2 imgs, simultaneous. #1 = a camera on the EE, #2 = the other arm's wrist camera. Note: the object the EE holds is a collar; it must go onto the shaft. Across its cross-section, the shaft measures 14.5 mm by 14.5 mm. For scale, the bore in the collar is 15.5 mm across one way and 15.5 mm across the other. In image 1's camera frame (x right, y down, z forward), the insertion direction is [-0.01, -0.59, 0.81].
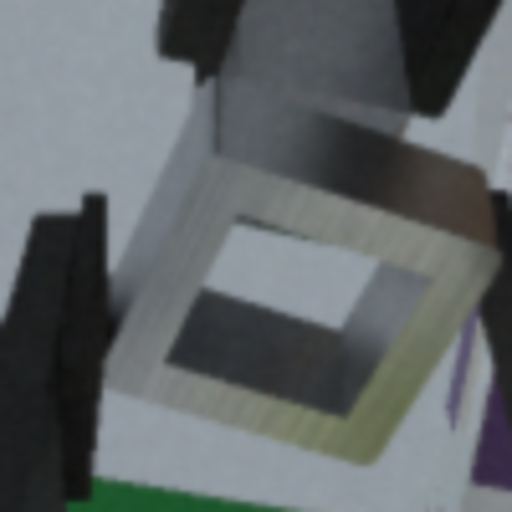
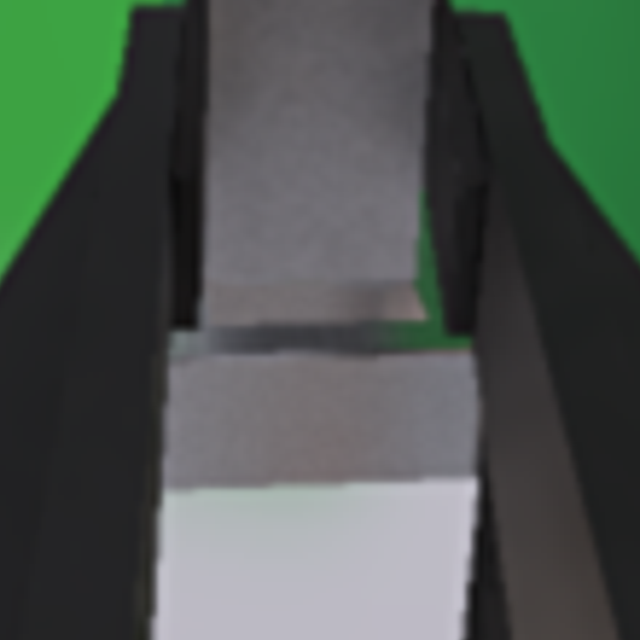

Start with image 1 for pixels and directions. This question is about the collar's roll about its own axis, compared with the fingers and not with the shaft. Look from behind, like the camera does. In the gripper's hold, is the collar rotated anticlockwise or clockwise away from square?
It's rotated clockwise by 22 degrees.

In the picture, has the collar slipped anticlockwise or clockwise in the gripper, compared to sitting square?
clockwise

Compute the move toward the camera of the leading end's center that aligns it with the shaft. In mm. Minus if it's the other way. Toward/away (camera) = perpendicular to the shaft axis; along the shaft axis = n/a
3.0

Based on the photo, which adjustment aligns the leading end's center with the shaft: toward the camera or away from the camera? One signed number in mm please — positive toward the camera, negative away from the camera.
3.0

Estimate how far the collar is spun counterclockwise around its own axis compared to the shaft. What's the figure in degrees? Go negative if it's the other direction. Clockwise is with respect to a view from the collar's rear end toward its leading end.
-6

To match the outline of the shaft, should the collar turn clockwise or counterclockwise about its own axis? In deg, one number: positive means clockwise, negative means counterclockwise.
-6

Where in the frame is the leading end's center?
(291, 234)

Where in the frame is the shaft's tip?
(300, 176)

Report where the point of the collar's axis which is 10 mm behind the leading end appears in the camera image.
(294, 314)

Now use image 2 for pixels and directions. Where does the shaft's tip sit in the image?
(306, 245)

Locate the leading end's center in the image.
(304, 268)

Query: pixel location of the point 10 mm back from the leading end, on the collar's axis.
(298, 383)

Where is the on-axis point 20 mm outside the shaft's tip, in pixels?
(297, 476)

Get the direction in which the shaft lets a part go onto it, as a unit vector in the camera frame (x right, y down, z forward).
[0.03, -0.93, -0.37]

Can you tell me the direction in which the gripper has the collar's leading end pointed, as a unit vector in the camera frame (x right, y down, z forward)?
[0.04, -0.93, -0.36]

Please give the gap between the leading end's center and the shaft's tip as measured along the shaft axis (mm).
3.7

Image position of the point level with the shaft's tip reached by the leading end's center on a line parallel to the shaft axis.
(306, 224)

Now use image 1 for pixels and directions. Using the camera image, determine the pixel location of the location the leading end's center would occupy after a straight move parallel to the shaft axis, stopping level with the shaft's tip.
(289, 206)
